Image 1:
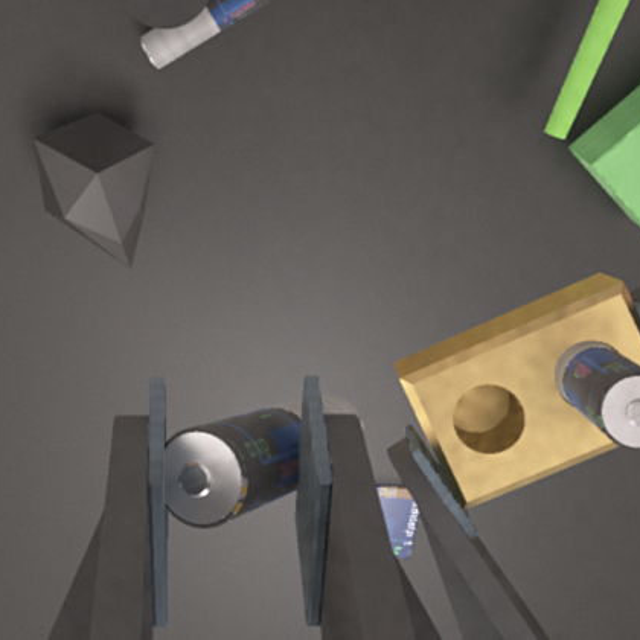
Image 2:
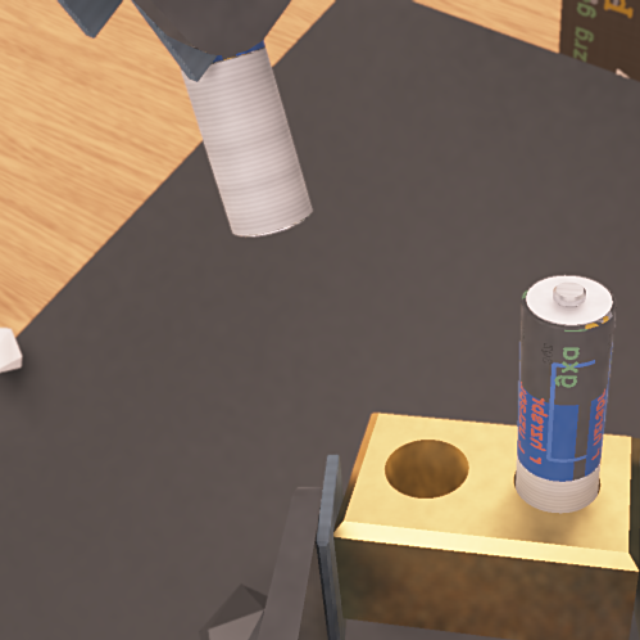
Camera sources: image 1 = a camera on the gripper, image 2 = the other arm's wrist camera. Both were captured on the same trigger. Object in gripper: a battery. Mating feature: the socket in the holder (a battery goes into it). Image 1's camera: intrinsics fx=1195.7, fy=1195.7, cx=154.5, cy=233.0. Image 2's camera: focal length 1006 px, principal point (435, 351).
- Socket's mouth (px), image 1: (488, 419)
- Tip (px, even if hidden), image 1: (327, 432)
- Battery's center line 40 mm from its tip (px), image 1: (213, 472)
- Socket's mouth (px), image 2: (426, 468)
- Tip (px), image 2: (273, 223)
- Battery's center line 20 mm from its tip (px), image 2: (225, 65)
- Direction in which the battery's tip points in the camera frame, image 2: [0.23, 0.90, 0.37]
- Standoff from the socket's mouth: 27 mm
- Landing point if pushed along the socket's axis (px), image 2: (296, 387)
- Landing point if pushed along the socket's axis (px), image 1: (326, 395)
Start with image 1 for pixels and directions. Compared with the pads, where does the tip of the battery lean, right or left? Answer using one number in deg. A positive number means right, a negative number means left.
24
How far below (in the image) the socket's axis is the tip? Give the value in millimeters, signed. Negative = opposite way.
-3
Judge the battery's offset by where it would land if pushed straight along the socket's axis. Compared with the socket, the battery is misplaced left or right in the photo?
Left
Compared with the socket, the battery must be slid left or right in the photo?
Right
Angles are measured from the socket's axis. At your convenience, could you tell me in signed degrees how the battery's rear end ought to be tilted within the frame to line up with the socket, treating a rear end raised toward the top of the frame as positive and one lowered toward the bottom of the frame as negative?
-5°
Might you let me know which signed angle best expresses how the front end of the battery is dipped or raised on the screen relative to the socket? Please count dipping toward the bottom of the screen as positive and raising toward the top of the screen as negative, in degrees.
+5°
